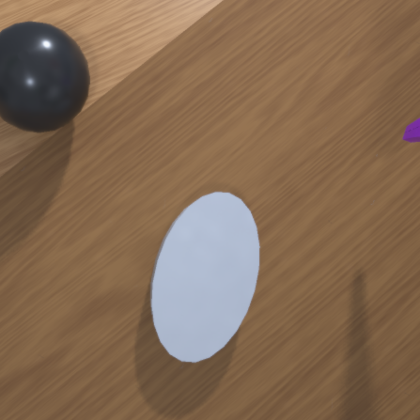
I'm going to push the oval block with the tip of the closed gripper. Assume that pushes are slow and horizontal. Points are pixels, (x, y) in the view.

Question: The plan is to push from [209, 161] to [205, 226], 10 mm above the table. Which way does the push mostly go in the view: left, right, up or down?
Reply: down

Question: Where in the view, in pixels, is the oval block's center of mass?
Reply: [203, 274]

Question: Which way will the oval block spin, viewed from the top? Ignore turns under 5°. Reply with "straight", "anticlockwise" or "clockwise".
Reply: straight
